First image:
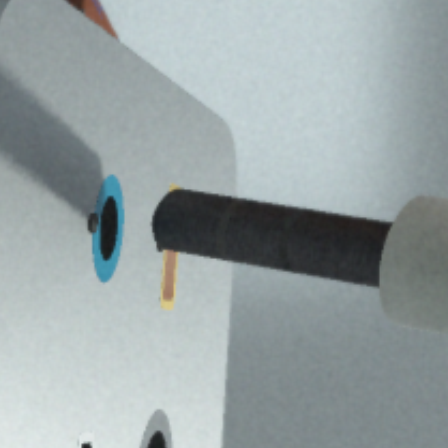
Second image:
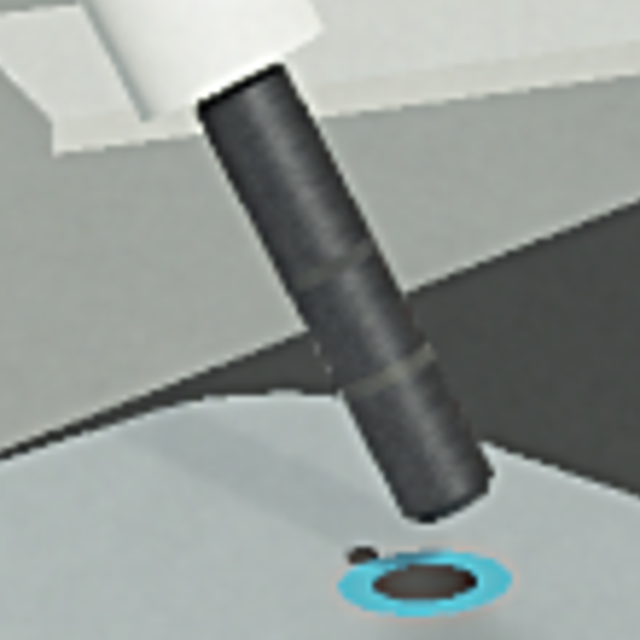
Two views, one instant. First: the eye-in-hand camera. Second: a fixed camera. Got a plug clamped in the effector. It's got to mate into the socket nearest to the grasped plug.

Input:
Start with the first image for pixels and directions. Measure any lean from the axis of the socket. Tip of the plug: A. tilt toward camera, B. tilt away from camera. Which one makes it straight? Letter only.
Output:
A
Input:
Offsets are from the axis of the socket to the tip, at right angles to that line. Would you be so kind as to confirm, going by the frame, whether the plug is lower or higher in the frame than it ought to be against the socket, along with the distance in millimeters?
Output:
Higher, 0.9 mm
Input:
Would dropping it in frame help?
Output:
Yes
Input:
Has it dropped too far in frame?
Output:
No
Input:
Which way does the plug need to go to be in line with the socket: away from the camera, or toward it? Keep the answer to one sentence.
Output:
It needs to go toward the camera.
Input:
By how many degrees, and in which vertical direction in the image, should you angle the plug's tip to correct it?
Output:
9° down
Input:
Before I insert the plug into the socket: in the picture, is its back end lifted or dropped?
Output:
Dropped
